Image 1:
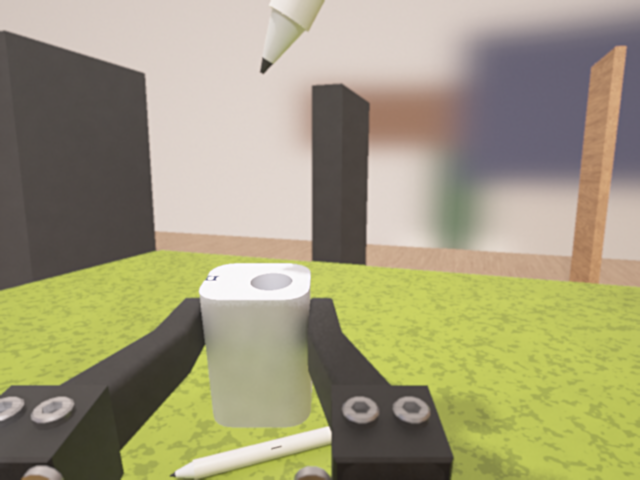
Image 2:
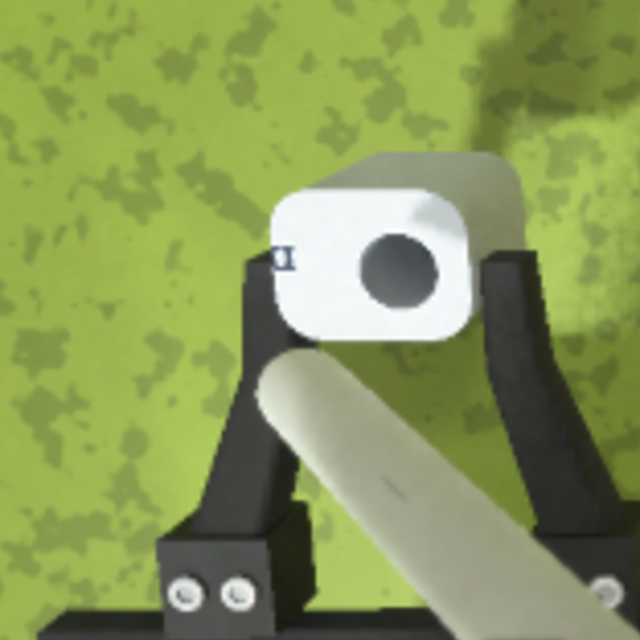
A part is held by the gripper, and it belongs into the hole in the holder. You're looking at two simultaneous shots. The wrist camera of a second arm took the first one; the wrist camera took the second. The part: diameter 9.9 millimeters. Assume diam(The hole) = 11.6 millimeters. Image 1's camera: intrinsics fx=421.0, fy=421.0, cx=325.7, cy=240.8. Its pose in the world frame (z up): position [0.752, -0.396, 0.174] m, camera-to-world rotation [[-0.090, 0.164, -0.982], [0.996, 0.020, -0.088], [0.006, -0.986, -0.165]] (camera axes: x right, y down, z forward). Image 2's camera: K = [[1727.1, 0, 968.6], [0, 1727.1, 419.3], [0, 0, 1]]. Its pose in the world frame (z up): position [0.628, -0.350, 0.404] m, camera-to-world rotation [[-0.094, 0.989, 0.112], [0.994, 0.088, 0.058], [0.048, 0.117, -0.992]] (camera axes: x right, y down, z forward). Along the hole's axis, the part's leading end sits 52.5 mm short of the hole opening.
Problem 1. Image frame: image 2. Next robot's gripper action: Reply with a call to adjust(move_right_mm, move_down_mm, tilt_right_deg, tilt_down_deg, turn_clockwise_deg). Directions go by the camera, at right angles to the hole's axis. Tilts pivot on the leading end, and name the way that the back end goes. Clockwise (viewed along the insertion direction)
adjust(0.0, 0.1, -31, -1, 0)
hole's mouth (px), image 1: [271, 281]
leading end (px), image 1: [261, 73]
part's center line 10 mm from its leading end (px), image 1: [282, 31]
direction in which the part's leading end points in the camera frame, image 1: [-0.52, 0.80, 0.30]
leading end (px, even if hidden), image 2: [276, 363]
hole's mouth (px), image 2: [398, 272]
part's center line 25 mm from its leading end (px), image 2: [331, 419]
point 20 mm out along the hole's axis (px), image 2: [358, 302]
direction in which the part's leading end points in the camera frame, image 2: [-0.55, -0.26, 0.79]
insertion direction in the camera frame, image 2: [-0.04, -0.29, 0.96]
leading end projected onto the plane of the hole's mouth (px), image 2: [398, 271]
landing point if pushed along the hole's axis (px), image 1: [271, 281]
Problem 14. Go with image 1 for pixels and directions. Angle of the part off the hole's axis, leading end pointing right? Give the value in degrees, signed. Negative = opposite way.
-31
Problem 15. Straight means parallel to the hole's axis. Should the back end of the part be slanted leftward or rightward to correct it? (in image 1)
It should be slanted leftward.
